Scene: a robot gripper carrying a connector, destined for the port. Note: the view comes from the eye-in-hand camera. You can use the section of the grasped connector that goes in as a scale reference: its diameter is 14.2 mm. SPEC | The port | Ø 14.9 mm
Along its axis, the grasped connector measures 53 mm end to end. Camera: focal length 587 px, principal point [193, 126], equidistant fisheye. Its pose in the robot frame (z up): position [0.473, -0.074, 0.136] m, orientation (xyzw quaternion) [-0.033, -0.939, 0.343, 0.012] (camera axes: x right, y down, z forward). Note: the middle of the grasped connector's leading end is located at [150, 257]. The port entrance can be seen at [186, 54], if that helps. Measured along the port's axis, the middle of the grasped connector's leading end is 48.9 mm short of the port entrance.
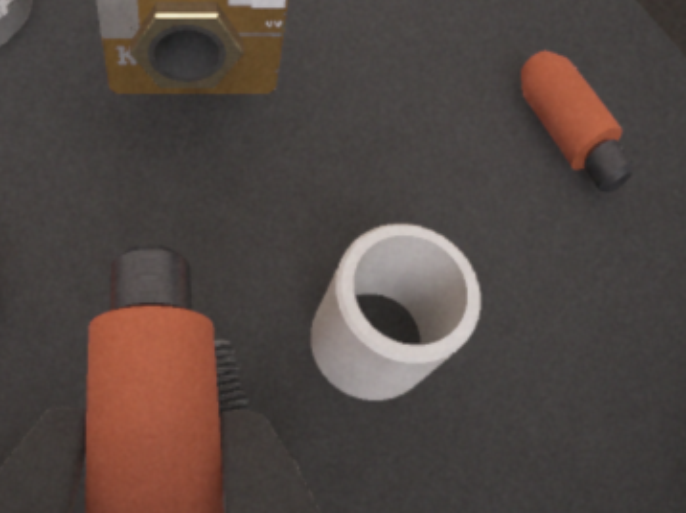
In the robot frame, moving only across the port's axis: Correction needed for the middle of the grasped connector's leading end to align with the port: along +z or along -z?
+z
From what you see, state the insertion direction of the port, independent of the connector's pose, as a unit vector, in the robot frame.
[-0.07, -1.00, 0.00]
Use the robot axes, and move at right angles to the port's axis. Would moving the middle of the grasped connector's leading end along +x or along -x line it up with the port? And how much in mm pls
-x, 6.3 mm
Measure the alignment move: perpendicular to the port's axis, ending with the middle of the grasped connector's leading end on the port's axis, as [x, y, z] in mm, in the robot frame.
[-6.3, 0.4, 4.2]
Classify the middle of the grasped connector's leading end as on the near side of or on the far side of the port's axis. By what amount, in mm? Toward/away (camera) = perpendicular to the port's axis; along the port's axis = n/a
far side, 4.5 mm
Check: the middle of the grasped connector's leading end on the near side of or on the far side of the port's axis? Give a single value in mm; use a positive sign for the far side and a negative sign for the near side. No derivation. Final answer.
+4.5
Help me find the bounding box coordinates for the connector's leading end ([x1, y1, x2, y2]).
[123, 244, 177, 269]
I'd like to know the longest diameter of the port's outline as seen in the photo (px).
65 px
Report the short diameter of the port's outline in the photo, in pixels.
48 px
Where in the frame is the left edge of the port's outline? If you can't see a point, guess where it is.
[154, 53]
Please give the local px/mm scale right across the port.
4.4
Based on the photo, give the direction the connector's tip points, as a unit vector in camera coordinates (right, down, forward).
[-0.04, -0.77, 0.64]
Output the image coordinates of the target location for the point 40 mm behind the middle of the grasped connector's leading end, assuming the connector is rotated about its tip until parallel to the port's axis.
[142, 480]
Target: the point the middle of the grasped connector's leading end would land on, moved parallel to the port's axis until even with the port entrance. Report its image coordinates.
[160, 67]
